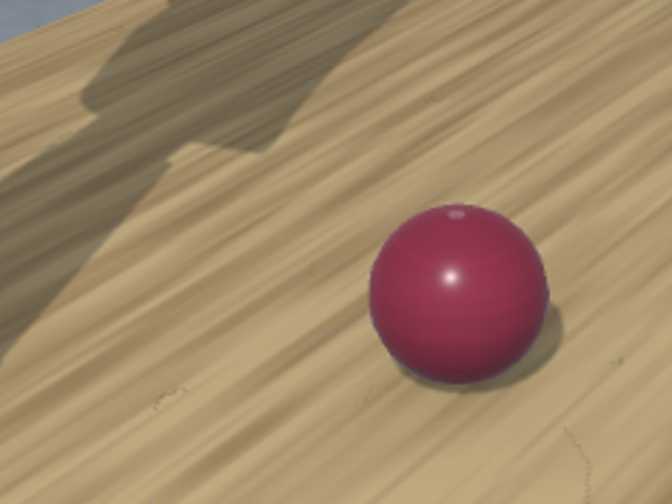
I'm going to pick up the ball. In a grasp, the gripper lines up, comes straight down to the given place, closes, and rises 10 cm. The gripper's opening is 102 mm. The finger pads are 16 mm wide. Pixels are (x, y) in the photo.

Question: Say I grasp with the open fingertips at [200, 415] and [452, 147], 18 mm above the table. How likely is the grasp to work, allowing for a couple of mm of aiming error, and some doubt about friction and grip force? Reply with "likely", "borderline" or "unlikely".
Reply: unlikely
